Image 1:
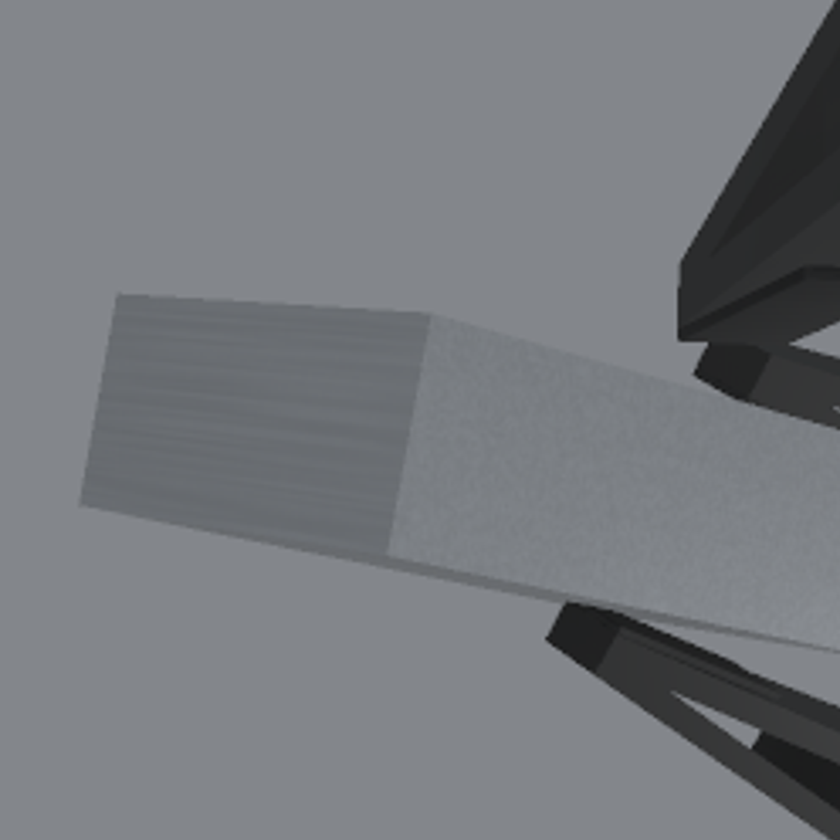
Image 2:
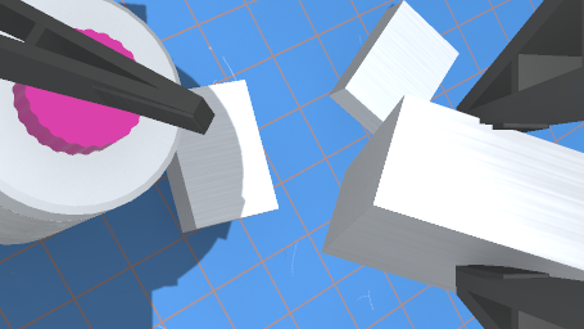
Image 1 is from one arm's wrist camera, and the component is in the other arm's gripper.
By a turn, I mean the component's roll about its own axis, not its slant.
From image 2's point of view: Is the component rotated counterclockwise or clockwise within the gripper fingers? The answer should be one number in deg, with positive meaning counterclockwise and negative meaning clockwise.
-17
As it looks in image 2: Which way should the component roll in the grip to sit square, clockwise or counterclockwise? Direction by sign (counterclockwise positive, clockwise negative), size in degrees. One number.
17
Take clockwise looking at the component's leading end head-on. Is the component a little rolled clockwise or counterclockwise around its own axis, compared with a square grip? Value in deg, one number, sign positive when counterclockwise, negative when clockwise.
17
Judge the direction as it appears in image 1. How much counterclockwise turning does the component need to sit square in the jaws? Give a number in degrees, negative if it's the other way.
-17
